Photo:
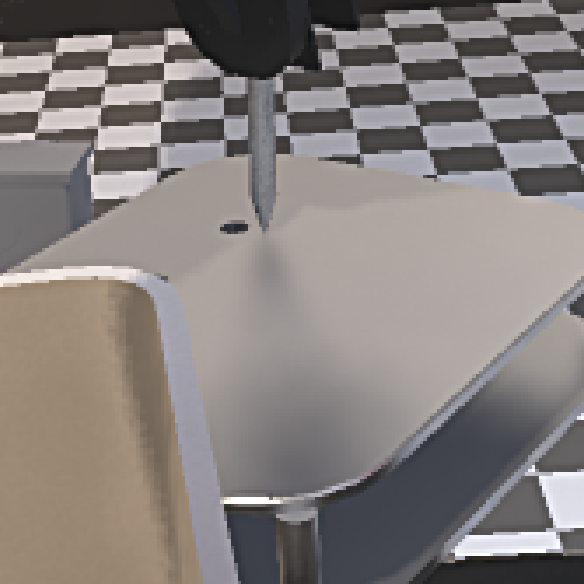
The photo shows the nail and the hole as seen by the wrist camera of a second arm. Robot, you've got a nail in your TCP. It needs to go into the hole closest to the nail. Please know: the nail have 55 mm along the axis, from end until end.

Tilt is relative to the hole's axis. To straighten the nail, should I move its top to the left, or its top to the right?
Top to the left
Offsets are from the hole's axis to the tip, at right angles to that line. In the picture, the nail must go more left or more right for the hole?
More left
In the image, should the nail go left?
Yes
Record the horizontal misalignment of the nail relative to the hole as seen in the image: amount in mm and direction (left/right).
4.7 mm right
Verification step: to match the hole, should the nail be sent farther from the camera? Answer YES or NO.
YES
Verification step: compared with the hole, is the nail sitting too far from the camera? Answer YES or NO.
NO
